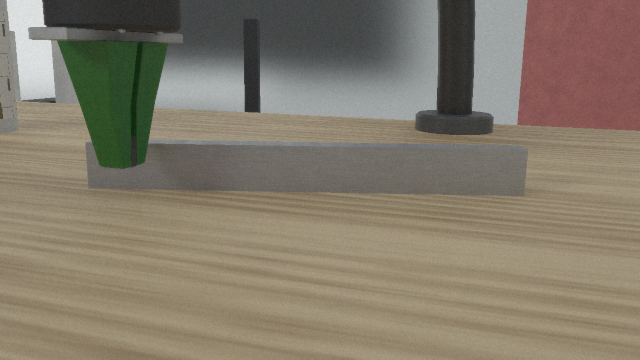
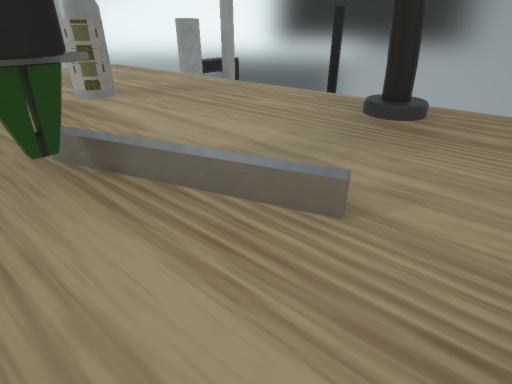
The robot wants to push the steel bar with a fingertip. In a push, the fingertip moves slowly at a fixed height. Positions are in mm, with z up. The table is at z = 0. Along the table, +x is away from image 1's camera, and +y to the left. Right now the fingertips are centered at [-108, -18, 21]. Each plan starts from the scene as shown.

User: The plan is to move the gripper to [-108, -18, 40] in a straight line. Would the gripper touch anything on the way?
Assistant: No

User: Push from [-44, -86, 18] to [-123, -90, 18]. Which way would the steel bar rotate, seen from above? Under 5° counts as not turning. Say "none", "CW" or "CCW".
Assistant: CCW

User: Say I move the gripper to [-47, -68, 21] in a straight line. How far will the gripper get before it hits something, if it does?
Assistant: About 21 mm

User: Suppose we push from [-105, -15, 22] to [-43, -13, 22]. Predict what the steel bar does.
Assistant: It slides, and turns clockwise by about 15° (seen from above).

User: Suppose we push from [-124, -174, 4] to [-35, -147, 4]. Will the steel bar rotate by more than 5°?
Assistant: Yes

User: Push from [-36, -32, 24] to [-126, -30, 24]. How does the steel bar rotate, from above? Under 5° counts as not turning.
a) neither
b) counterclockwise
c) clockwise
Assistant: b

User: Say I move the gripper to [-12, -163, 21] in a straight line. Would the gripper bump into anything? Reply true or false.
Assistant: true

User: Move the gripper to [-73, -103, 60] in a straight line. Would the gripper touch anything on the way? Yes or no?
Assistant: No

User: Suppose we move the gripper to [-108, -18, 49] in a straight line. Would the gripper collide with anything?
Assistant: No
